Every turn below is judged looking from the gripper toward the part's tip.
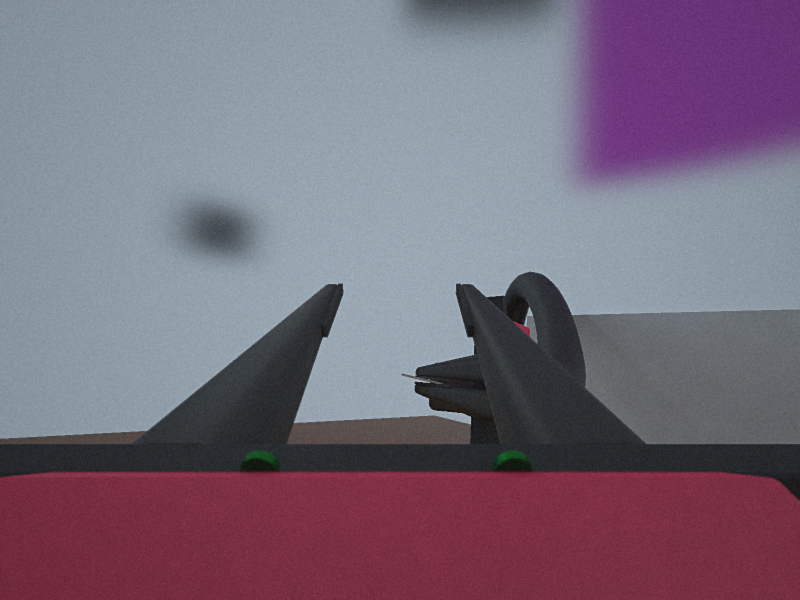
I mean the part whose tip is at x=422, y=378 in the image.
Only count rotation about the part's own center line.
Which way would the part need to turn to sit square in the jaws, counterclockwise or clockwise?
Clockwise

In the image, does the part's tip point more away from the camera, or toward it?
Toward
